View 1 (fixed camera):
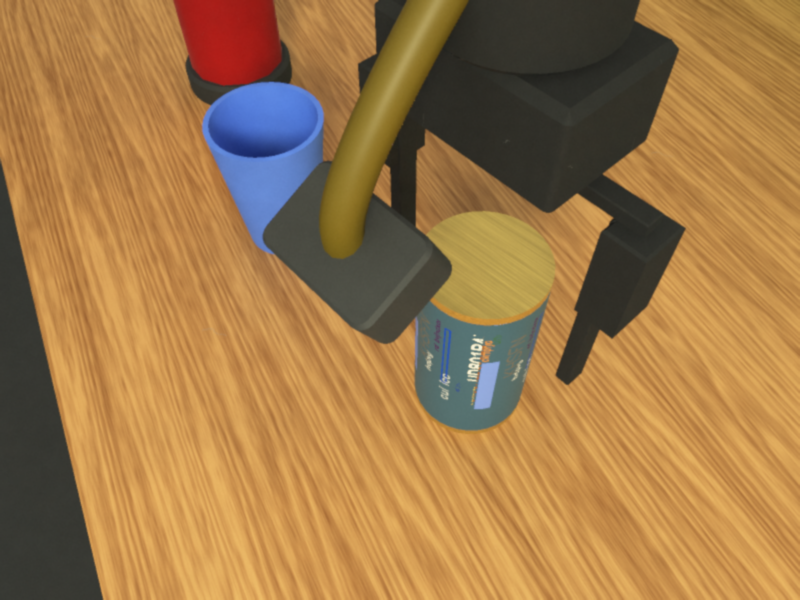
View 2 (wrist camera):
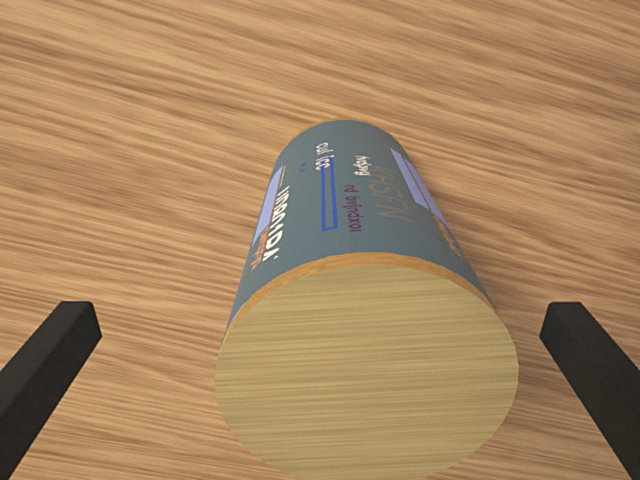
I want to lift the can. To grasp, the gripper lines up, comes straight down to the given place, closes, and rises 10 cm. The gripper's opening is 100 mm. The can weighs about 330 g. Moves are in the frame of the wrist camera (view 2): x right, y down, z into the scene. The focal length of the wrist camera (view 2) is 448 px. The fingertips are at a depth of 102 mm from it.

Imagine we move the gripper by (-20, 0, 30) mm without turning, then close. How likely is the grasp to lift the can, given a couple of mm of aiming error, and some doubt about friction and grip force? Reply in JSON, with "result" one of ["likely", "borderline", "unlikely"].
{"result": "unlikely"}

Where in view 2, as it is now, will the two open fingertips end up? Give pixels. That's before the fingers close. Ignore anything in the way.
(82, 299) and (421, 300)

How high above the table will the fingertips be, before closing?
85 mm

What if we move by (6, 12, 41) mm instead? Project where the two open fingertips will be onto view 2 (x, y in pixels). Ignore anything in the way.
(183, 331) and (496, 332)

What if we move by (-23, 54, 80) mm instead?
(139, 415) and (386, 416)

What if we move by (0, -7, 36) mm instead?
(157, 274) and (483, 274)

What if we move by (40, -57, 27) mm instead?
(286, 101) and (633, 101)
